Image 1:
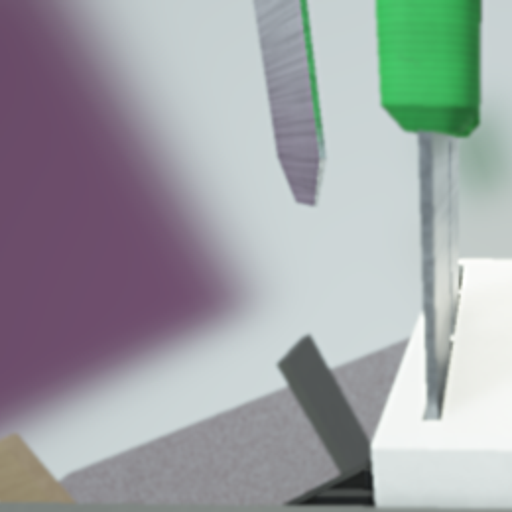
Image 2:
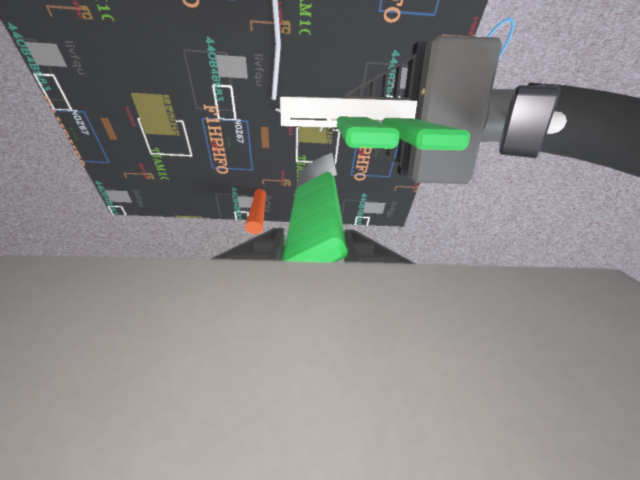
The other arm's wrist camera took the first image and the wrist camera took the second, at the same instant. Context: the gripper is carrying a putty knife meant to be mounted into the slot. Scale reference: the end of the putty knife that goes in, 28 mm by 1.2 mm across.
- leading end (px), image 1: [306, 204]
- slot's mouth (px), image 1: [458, 276]
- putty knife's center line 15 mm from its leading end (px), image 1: [293, 114]
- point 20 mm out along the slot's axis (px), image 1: [458, 170]
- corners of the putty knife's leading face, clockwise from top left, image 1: [295, 202], [298, 202], [317, 207], [314, 207]
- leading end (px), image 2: [315, 160]
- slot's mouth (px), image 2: [308, 119]
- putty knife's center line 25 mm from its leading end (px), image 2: [315, 168]
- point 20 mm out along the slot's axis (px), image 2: [308, 121]
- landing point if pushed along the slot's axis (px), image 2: [316, 157]
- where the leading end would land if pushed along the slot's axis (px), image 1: [314, 279]
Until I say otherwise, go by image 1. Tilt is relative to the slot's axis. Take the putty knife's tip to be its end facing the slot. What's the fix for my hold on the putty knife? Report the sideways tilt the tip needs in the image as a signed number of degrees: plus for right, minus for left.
-2°
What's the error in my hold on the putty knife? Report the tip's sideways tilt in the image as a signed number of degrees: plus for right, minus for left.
2°
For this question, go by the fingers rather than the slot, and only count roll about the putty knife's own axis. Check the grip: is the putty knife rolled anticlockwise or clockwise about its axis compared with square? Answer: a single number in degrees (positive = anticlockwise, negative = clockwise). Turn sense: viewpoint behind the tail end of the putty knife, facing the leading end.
31
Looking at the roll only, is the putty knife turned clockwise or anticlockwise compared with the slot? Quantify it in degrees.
31° anticlockwise
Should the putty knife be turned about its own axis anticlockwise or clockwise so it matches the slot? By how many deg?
31° clockwise
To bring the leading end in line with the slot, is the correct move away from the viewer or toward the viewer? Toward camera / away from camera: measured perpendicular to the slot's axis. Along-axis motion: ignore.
away
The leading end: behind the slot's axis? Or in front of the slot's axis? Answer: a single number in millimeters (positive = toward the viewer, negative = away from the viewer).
2.0
